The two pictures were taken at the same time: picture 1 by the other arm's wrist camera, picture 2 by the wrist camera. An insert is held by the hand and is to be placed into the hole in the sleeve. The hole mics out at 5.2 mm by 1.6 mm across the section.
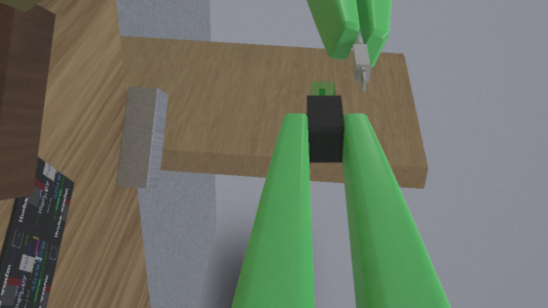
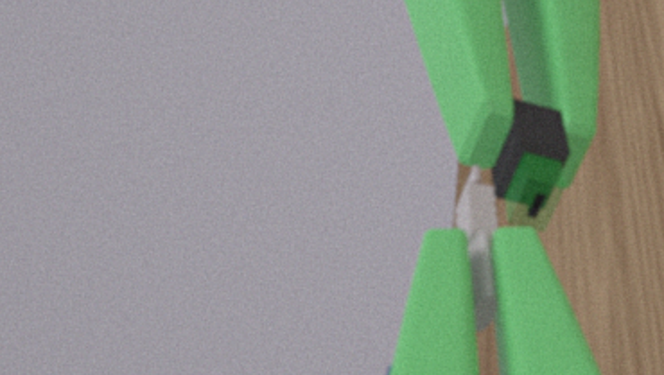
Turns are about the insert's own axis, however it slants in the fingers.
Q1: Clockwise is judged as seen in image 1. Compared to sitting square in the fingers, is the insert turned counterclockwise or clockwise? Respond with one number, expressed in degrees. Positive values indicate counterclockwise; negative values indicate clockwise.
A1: 17

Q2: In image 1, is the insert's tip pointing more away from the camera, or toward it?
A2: Toward
